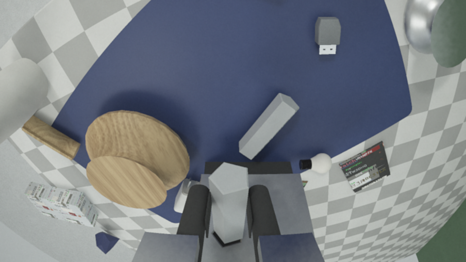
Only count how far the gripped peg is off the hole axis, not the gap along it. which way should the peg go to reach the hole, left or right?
left
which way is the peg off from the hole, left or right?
right
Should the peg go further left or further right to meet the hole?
left
